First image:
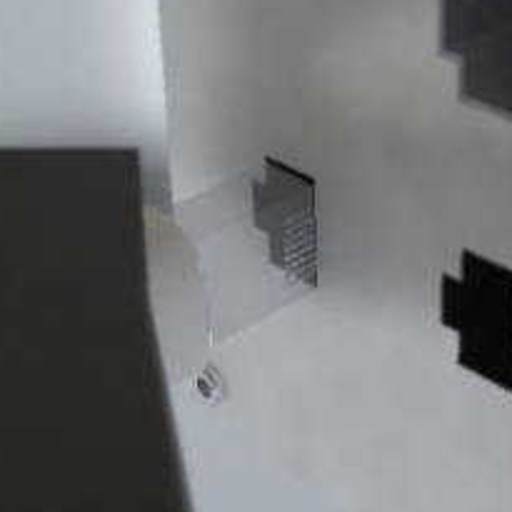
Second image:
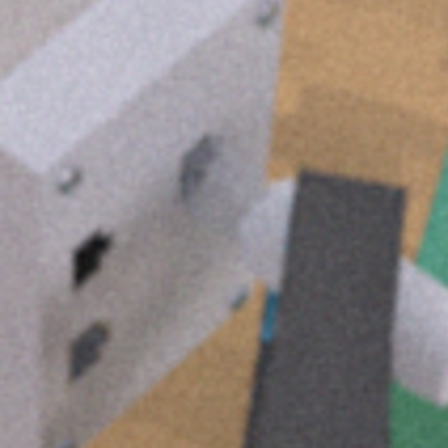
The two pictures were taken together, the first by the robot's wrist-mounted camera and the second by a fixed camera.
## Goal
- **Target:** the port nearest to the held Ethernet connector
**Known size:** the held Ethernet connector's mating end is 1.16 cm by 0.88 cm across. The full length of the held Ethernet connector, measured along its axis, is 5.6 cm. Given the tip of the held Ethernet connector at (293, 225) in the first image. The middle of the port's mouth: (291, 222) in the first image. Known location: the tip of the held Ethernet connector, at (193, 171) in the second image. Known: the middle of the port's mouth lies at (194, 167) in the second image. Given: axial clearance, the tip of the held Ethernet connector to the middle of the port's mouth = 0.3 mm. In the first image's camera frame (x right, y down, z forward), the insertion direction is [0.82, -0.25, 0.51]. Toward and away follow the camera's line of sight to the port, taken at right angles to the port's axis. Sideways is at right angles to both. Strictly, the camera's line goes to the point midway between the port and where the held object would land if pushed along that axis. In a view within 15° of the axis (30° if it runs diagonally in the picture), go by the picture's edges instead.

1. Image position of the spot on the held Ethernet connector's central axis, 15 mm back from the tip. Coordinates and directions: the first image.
(168, 287)
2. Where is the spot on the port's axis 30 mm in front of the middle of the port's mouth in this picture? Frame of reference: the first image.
(25, 340)
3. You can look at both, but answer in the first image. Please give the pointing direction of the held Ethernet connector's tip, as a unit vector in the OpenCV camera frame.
[0.82, -0.28, 0.50]
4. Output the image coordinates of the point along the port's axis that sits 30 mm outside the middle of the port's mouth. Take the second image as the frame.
(336, 273)
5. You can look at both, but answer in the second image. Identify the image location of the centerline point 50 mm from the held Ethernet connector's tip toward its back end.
(434, 344)
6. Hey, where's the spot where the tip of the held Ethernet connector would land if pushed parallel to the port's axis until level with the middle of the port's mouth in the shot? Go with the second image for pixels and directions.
(191, 169)
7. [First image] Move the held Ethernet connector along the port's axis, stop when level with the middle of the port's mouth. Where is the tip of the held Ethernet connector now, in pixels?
(295, 224)
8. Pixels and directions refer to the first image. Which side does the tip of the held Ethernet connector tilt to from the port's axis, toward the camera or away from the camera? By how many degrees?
Toward, 1 degree
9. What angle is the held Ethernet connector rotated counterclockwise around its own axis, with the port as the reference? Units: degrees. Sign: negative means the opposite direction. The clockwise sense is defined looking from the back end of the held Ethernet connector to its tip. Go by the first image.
-2
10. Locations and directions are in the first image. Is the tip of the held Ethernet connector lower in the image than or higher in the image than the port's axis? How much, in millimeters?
Lower, 0.4 mm
